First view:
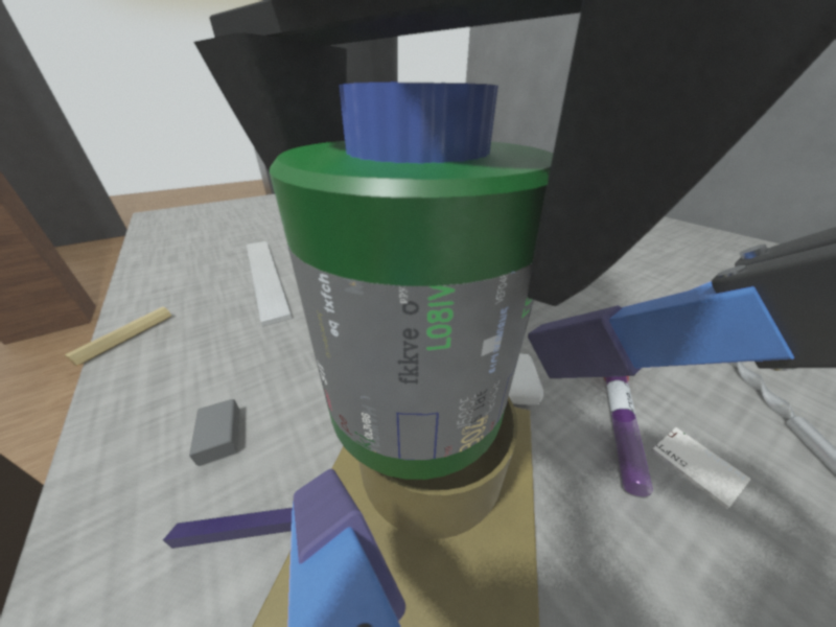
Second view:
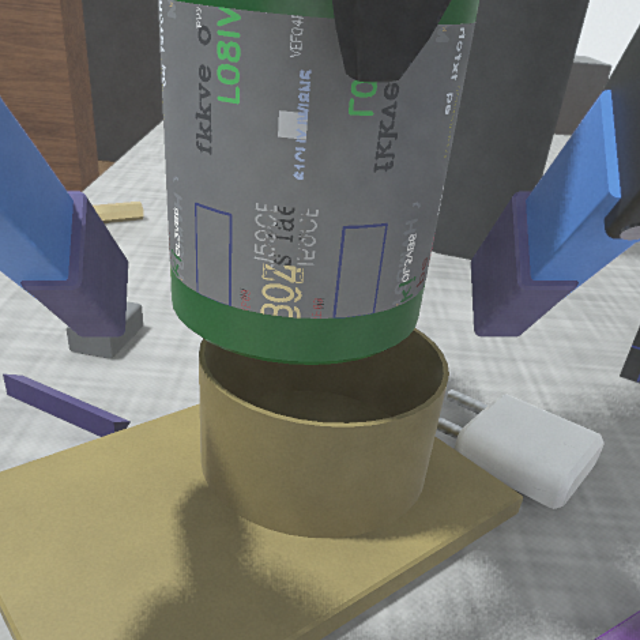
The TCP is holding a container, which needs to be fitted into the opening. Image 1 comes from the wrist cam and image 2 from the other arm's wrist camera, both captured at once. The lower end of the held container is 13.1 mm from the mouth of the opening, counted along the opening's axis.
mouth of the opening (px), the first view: (433, 408)
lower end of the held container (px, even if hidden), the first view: (416, 396)
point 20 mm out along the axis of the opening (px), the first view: (435, 374)
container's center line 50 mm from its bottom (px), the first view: (417, 282)
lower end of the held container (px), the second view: (295, 306)
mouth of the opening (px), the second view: (324, 353)
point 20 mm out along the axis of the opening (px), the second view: (331, 285)
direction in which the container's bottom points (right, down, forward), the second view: [-0.07, 0.82, 0.56]
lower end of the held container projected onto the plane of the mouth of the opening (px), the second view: (292, 350)
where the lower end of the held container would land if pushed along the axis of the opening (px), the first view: (415, 417)
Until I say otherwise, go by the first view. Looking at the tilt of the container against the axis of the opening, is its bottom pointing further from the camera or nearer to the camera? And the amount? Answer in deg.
0 degrees
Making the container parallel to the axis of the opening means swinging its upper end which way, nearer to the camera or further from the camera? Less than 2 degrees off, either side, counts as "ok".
ok
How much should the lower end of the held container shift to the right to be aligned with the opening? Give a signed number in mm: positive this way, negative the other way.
+7
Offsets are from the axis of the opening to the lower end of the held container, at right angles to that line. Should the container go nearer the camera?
No
